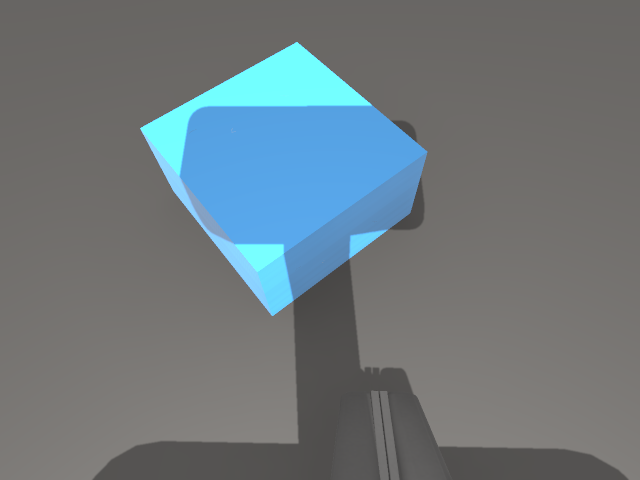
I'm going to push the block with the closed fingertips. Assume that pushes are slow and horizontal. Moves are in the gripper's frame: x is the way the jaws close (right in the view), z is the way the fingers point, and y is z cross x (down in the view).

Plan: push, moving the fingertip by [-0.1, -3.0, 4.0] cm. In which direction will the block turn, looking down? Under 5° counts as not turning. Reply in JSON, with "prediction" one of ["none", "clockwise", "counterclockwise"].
{"prediction": "counterclockwise"}

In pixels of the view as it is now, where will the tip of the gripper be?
[367, 207]

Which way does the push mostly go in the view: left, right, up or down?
up

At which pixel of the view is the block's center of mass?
[285, 173]

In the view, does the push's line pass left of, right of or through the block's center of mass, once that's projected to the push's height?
Right of it

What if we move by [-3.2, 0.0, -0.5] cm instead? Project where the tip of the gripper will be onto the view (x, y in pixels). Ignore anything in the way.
[226, 413]

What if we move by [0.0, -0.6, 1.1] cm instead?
[375, 346]
